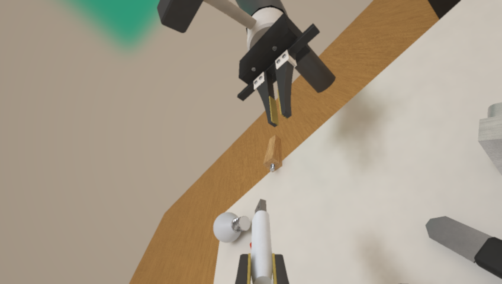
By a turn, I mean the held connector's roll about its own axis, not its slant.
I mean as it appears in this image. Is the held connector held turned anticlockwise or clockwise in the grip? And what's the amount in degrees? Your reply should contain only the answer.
clockwise, 21°
